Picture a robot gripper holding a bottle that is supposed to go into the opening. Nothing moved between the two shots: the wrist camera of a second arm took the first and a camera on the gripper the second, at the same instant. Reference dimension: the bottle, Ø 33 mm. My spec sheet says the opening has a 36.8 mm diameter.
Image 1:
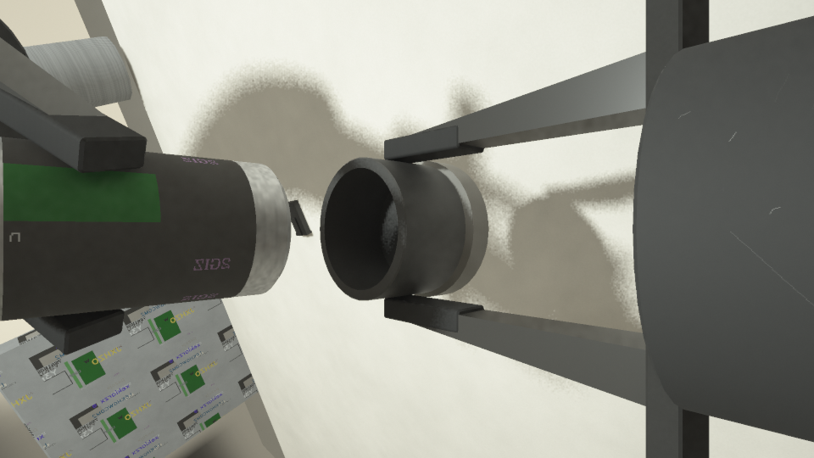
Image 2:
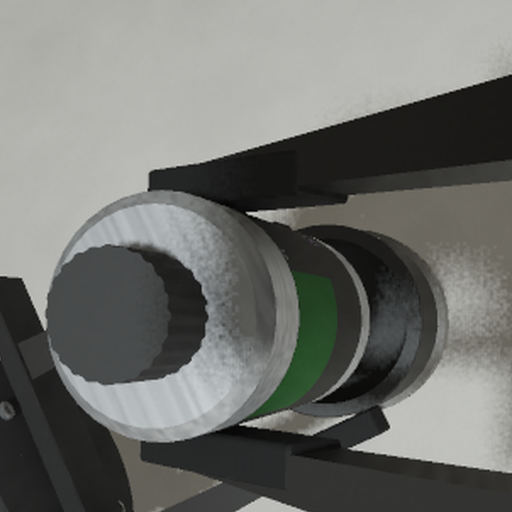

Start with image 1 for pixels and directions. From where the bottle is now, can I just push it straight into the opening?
Yes. It's lined up and straight, so guide it straight in.
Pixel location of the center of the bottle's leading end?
(263, 228)
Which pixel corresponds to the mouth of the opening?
(357, 228)
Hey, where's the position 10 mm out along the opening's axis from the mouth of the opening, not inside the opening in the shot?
(329, 228)
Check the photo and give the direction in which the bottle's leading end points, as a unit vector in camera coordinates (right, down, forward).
[0.73, 0.00, 0.68]
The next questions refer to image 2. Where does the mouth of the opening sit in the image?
(323, 321)
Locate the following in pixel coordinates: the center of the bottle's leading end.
(285, 320)
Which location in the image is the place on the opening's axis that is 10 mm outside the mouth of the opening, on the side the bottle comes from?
(312, 320)
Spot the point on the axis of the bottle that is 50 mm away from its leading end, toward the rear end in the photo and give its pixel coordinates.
(186, 317)
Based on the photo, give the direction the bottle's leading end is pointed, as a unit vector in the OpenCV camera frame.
[0.40, 0.01, 0.92]
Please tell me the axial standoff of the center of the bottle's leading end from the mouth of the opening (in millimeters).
29.9 mm
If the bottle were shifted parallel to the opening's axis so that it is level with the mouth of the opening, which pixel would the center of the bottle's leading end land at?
(323, 321)
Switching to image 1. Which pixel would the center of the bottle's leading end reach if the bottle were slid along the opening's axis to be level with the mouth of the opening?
(357, 228)
